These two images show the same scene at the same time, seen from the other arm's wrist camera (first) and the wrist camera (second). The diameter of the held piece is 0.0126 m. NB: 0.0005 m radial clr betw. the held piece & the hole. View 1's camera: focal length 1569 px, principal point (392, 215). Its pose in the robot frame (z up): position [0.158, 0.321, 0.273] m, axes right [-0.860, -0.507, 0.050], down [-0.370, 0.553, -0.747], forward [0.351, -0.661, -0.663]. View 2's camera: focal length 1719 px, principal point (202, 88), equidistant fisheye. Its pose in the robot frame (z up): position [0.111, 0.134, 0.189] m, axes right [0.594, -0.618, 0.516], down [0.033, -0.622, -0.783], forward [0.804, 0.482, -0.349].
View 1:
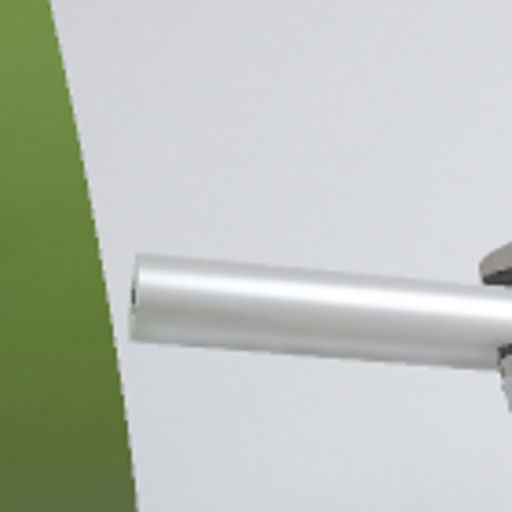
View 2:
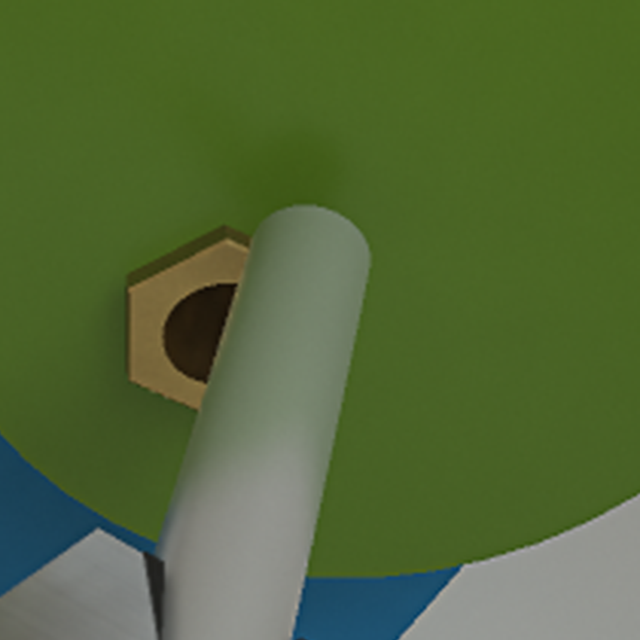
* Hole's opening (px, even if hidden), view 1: (108, 381)
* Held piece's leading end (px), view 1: (133, 296)
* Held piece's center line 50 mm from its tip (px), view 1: (477, 327)
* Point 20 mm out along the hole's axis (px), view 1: (243, 353)
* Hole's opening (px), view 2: (224, 335)
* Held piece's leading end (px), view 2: (310, 256)
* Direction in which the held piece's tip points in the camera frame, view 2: [0.20, -0.49, 0.85]
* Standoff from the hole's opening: 4.6 mm
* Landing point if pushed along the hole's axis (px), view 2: (304, 233)
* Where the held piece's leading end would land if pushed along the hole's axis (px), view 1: (100, 303)

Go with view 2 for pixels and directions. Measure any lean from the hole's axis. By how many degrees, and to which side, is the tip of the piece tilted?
16° to the right

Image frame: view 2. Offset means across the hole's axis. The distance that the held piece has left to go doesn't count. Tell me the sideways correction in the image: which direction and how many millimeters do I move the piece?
Left, 10.6 mm

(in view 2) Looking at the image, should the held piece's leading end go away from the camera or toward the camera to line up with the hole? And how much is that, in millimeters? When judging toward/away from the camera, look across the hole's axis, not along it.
Away, 11.0 mm

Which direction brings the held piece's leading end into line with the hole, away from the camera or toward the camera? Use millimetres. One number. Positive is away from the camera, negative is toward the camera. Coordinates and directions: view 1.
10.5
